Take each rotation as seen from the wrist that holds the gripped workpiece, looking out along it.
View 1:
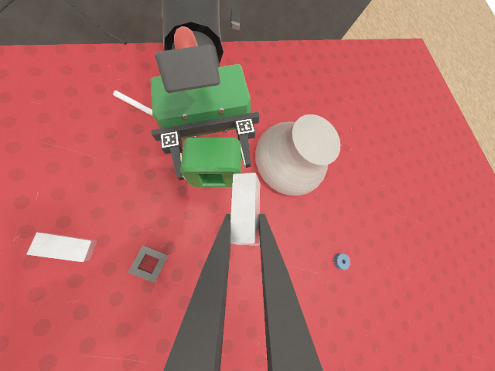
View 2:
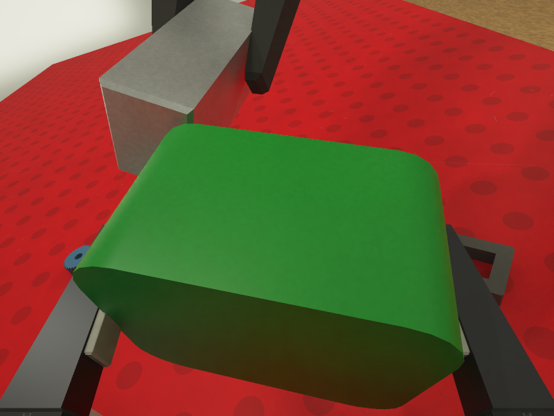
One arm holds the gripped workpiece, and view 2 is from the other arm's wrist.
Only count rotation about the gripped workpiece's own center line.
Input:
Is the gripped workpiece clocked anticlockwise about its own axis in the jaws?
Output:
yes

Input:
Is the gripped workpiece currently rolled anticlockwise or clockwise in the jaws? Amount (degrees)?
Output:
12° anticlockwise
